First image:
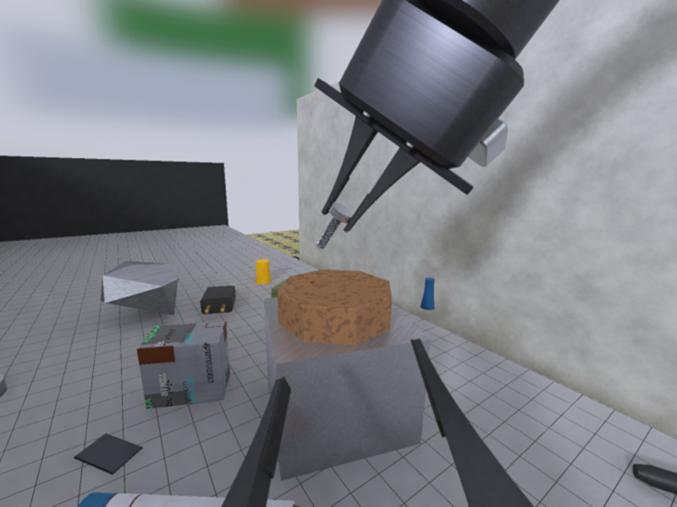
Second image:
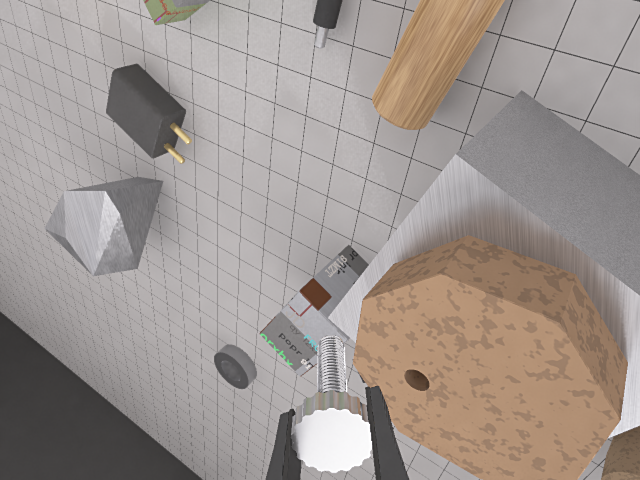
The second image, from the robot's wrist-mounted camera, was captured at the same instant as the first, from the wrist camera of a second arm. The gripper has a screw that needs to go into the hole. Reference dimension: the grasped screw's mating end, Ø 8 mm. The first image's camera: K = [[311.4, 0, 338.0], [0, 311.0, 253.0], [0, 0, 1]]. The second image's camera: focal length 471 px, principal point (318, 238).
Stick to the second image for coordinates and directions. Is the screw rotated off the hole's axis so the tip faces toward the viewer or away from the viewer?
Away

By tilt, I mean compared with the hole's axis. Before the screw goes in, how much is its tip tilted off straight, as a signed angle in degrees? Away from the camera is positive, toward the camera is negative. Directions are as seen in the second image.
+23.2°

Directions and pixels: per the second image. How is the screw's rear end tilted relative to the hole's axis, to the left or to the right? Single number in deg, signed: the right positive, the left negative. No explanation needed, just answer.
+25.4

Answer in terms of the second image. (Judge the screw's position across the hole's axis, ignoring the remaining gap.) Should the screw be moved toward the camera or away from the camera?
away from the camera

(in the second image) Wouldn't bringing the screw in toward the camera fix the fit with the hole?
No
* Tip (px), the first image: (319, 246)
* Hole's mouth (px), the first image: (316, 282)
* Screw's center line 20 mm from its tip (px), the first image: (332, 227)
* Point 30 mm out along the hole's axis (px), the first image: (315, 242)
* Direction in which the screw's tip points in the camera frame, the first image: [-0.51, 0.74, 0.44]
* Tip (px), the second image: (331, 345)
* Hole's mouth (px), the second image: (416, 380)
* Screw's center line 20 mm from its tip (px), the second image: (331, 390)
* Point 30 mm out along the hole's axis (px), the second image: (375, 449)
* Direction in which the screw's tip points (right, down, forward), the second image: [0.01, -0.38, 0.93]
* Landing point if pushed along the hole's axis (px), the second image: (363, 307)
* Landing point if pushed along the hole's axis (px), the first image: (319, 270)

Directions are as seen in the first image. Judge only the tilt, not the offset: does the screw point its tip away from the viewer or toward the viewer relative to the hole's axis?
Away
